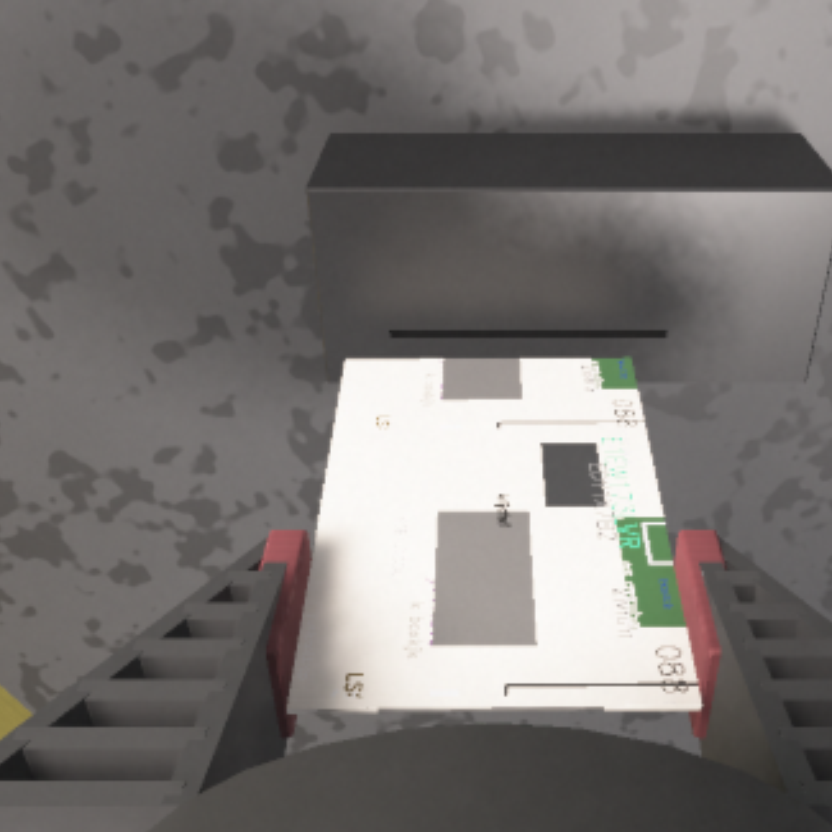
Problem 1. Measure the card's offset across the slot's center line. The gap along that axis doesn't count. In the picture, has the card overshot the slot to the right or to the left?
It has overshot to the left.
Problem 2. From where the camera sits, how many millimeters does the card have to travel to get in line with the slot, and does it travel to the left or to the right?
7.9 mm, to the right
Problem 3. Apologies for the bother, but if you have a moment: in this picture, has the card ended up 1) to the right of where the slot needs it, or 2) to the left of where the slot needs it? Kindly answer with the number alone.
2
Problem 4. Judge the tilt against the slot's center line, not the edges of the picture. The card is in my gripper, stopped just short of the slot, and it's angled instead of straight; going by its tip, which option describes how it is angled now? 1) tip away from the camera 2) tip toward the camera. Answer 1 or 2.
2
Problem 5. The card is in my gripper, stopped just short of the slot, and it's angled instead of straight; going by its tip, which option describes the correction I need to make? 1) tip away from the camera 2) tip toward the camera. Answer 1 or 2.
1
